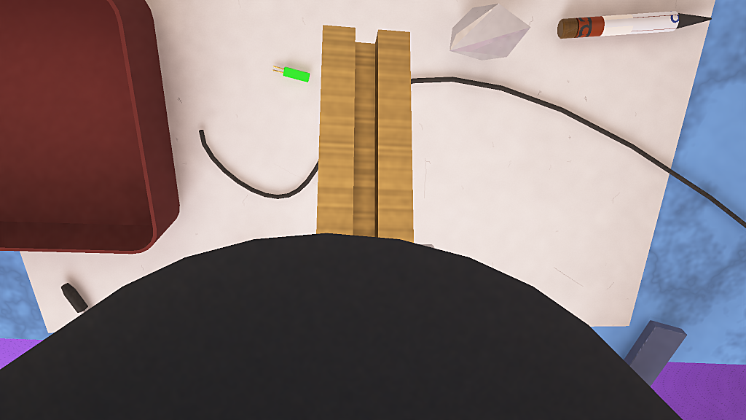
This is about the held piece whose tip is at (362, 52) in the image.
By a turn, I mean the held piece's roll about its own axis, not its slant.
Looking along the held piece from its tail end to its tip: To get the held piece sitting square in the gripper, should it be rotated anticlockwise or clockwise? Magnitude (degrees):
Anticlockwise, 7°
